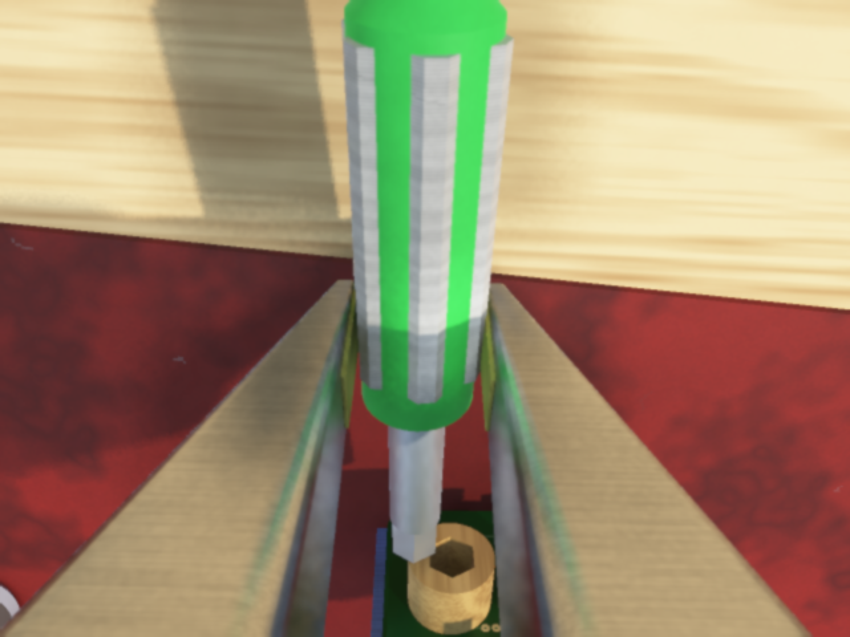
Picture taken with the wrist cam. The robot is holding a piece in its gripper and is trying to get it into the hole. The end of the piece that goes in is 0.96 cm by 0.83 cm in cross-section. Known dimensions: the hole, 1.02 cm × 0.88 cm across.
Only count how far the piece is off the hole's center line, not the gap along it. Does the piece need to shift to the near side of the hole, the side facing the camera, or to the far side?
near

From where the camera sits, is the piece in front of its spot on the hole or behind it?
behind

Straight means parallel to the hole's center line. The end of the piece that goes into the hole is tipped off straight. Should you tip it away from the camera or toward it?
toward

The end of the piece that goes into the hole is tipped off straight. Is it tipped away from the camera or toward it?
away

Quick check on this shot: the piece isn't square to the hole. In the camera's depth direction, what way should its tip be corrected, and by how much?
Toward the camera, 7°

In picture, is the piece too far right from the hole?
No

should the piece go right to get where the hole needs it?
yes
